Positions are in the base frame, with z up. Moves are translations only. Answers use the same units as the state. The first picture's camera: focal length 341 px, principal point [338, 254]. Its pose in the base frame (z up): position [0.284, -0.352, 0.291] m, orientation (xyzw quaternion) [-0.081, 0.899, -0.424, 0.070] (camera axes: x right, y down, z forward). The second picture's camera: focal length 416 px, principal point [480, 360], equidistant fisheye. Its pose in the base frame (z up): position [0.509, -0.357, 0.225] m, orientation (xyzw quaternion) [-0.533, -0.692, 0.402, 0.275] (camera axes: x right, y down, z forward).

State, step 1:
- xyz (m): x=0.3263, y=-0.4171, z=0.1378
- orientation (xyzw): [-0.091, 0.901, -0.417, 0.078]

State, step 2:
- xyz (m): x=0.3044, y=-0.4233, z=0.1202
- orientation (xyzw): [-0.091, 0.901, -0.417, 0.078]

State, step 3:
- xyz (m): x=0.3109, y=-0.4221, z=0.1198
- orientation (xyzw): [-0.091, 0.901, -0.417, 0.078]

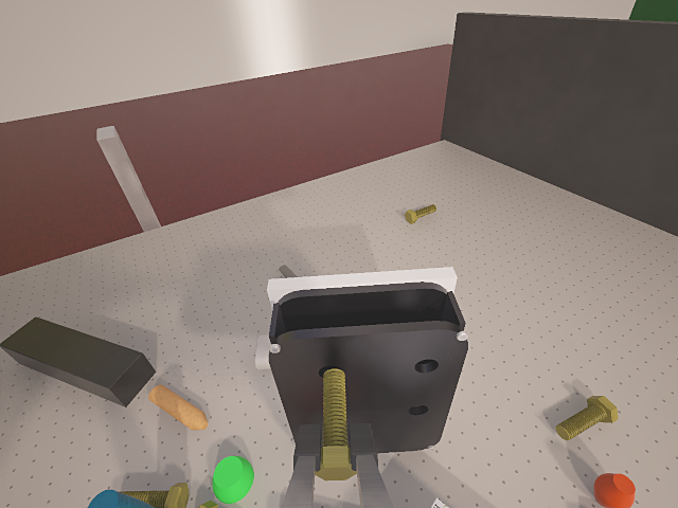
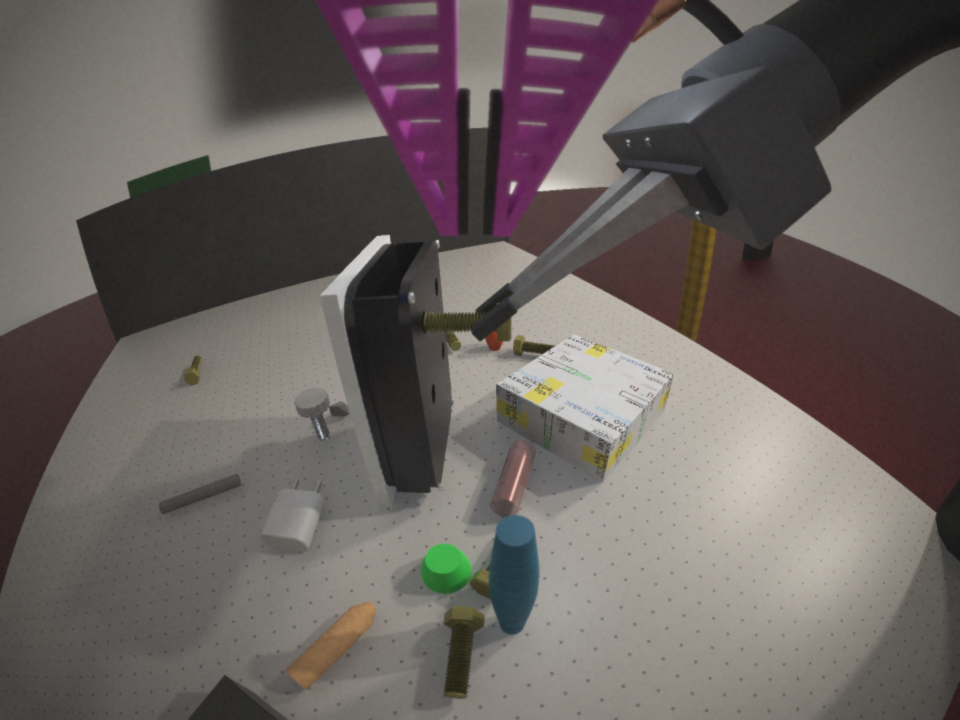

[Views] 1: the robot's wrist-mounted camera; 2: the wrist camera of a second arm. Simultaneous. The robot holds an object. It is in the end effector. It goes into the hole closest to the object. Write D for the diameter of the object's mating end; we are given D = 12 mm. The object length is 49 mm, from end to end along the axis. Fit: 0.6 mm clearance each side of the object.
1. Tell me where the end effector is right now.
x=0.3109, y=-0.4221, z=0.1198

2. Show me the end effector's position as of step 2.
x=0.3044, y=-0.4233, z=0.1202
